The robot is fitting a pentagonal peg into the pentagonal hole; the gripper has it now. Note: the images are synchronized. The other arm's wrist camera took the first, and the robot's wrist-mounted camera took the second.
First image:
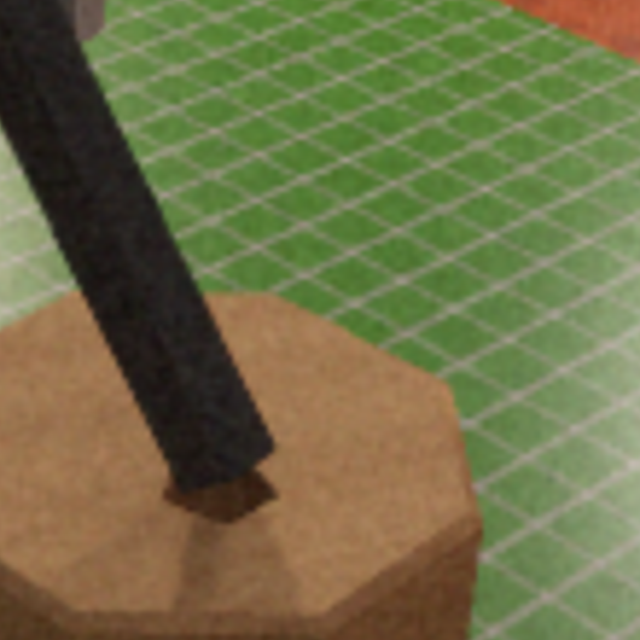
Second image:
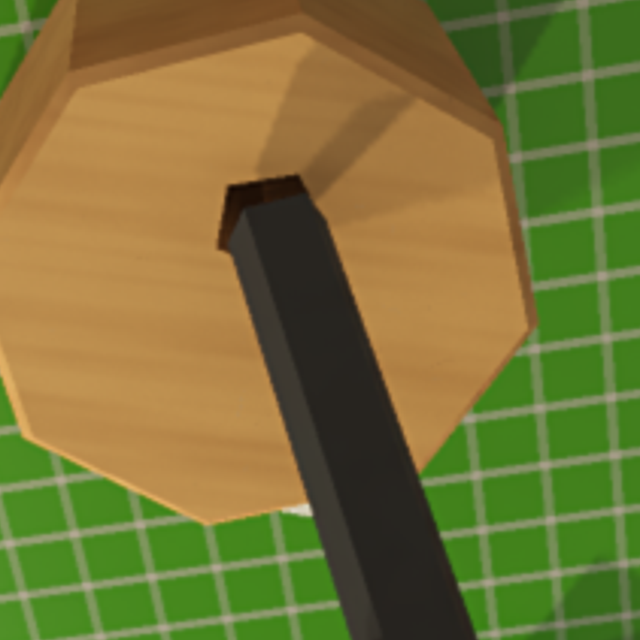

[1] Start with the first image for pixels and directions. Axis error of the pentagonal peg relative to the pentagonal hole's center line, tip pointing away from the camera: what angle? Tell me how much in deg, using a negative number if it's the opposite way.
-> -19

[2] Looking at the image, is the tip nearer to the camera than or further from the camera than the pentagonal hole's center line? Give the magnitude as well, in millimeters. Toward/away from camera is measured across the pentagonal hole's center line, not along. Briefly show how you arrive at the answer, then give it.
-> The first image: tip at (229, 468), pentagonal hole at (218, 486)
The second image: tip at (275, 221), pentagonal hole at (269, 223)
Let g be the gap along the axis, d the offset away from the first image's camera, and s the offset to the right in the first image
s ≈ 1.2 mm
In the first image it looks 2.3 mm out along the axis: 0.8 g + 0.6 d = 2.3
In the second image it looks 0.8 mm across the axis (right is positive): -0.74 d - 0.67 s = 0.8
Solving: g = 4.5 mm, d = -2.2 mm
So: 2.2 mm nearer

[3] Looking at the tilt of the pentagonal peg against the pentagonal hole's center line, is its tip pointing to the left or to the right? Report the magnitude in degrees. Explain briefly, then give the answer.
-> Tip at (229, 468)
50 mm back along its center line: (49, 103)
If it were straight, that would be at (254, 107)
The difference has a component of 210.7 px to the left
At about 8.68 px/mm, that's 210.7 / 8.68 = 24.3 mm
Its back end leans asin(24.3 / 50) = 29° that way, so its tip points to the right
So: 29 degrees right

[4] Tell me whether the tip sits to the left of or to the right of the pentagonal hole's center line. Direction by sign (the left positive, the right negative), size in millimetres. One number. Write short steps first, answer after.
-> Tip at (229, 468), pentagonal hole at (218, 486)
Gap along the axis ≈ 4.5 mm
Pushed straight in, it lands at (226, 497)
Its miss has a component of 9.6 px to the right
Scale that way ≈ 8.11 px/mm
Offset = 9.6 / 8.11 = 1.2 mm
So: -1.2

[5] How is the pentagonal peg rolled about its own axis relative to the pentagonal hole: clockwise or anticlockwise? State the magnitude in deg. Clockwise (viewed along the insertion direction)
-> 0 degrees

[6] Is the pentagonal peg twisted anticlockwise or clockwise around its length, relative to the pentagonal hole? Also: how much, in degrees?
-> 0 degrees
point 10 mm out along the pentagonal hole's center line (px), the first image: (222, 421)
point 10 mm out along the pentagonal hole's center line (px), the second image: (276, 259)
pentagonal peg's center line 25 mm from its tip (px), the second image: (336, 400)
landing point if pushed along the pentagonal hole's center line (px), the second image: (272, 206)

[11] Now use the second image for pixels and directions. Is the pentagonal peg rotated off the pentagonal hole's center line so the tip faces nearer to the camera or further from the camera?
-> nearer

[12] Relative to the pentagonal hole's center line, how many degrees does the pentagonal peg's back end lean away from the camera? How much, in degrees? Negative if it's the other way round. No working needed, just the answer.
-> 34
